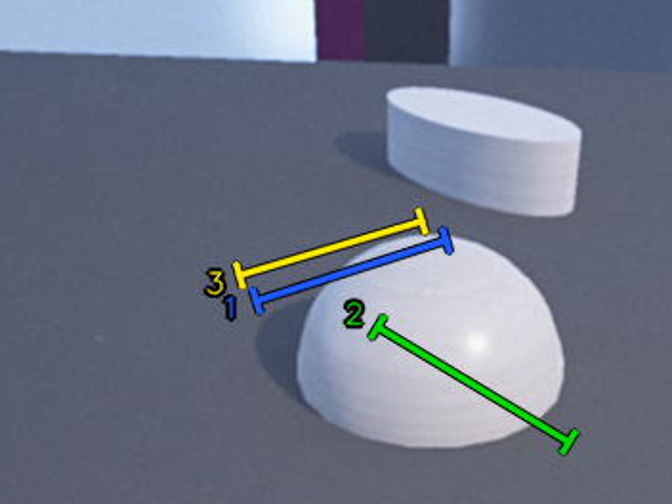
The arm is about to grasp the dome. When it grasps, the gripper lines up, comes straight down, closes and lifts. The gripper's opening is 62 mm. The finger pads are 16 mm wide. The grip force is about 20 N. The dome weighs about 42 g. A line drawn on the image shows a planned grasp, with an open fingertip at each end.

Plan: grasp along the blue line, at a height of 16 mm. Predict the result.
A finger catches its edge, and pushes it aside.
